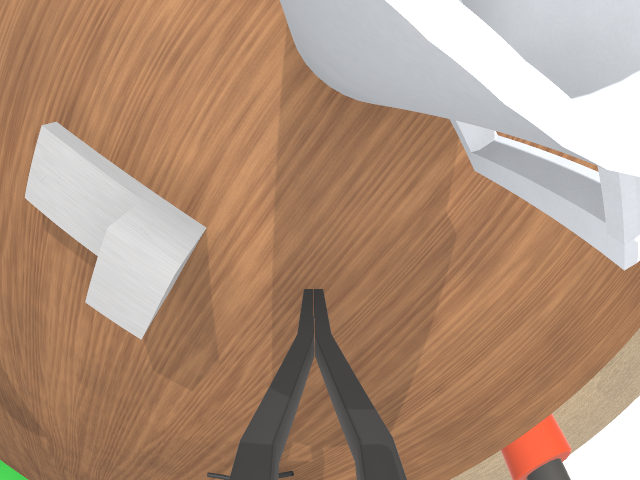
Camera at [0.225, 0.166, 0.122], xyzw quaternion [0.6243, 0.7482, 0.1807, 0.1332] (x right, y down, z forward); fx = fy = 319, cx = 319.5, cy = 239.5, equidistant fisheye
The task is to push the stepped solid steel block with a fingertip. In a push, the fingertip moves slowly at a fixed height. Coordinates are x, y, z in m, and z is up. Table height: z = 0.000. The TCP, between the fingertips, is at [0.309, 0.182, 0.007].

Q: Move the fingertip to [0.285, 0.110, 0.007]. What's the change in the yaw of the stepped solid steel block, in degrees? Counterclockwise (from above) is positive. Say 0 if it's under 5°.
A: 14

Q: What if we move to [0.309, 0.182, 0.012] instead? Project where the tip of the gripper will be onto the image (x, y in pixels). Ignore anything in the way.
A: [313, 307]

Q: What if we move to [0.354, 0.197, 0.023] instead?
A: [328, 392]
